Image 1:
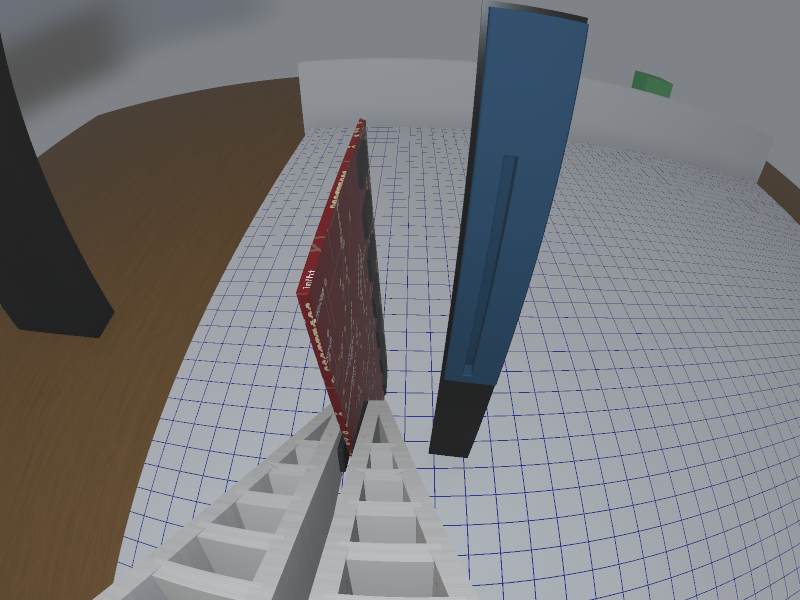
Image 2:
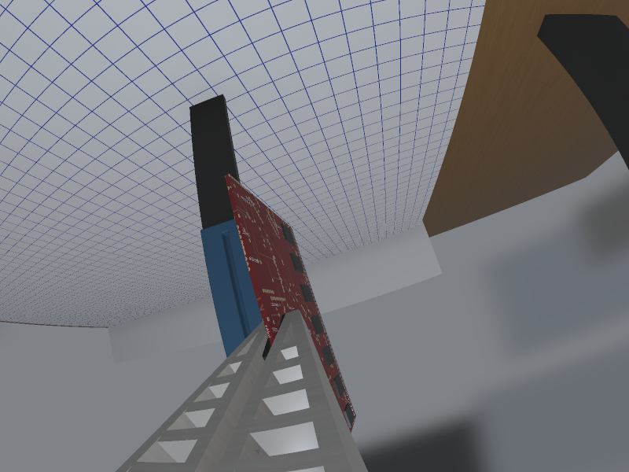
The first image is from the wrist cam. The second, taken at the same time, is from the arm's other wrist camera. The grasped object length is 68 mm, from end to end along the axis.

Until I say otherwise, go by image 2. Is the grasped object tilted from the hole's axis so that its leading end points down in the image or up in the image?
Up
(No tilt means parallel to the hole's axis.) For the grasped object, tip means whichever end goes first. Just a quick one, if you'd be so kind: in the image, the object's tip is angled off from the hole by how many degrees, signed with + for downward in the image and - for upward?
-3°
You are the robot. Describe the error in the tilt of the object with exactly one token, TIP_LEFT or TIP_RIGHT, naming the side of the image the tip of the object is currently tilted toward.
TIP_RIGHT
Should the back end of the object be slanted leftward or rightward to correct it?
It should be slanted rightward.
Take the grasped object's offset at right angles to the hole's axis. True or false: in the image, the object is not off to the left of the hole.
True
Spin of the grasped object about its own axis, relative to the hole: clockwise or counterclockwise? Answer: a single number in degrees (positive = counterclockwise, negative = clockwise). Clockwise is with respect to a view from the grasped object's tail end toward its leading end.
+2
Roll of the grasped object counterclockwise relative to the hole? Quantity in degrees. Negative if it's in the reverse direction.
+2
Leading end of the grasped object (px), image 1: (375, 263)
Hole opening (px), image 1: (485, 292)
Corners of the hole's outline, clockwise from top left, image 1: (504, 157), (518, 159), (471, 375), (462, 374)
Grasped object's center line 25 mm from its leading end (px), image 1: (369, 319)
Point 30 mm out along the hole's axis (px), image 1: (484, 361)
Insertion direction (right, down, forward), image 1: [0.15, -0.70, 0.70]
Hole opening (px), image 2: (244, 323)
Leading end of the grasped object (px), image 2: (321, 322)
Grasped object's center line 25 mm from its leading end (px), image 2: (308, 324)
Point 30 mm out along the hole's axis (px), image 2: (221, 322)
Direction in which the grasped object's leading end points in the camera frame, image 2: [0.21, 0.21, 0.95]
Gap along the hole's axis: 2.7 mm
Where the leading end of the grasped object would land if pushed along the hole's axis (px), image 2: (321, 322)
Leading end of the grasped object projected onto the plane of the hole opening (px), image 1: (377, 258)
